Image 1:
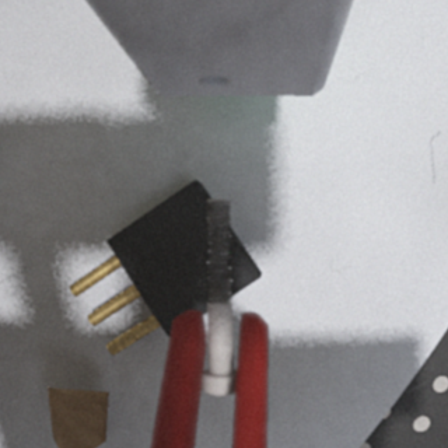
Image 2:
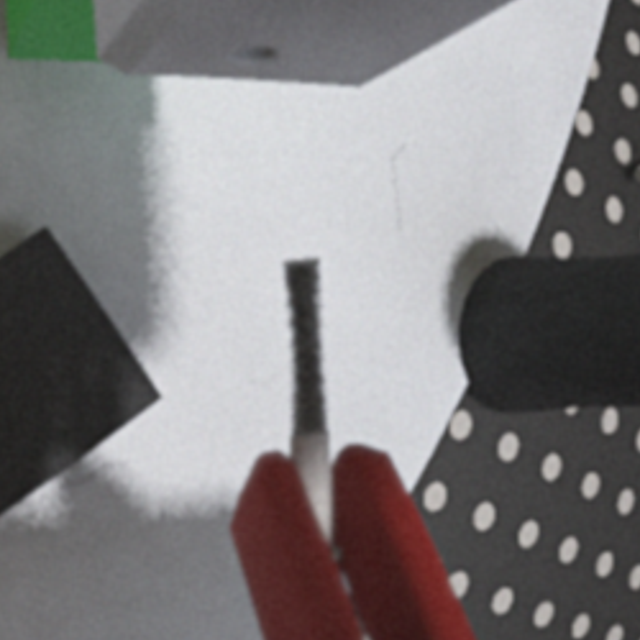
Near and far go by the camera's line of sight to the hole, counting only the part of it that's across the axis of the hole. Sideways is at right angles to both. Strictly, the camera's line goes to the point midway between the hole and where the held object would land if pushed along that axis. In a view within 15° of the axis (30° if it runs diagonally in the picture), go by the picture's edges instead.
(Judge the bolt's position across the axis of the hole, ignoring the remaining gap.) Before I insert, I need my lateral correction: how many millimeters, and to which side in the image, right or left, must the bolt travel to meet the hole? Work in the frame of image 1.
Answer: 1 mm, left
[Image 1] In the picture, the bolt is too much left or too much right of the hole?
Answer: Too much right
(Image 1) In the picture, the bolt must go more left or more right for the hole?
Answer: More left
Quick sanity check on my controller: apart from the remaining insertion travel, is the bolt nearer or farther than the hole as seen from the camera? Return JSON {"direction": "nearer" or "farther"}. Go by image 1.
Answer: {"direction": "nearer"}
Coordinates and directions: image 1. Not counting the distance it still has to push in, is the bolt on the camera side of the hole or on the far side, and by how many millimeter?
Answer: On the camera side, 3 mm.
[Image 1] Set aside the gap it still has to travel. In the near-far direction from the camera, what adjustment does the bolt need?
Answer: Move it farther from the camera.
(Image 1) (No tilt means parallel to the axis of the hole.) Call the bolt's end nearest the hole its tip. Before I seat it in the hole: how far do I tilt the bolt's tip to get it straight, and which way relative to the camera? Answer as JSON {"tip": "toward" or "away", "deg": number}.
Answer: {"tip": "toward", "deg": 3}
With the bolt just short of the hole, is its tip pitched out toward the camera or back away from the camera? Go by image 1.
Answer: Back away from the camera
